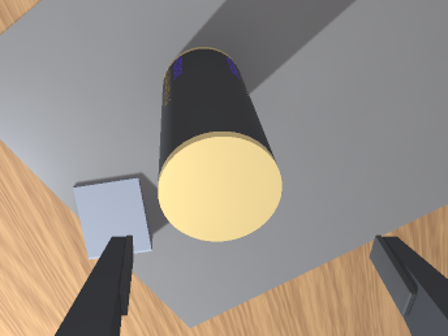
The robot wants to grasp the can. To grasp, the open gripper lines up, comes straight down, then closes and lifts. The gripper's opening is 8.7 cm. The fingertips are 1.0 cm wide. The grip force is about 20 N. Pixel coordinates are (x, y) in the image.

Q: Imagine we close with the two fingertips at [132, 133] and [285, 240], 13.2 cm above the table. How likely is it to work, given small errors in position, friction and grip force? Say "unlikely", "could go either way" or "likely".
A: could go either way
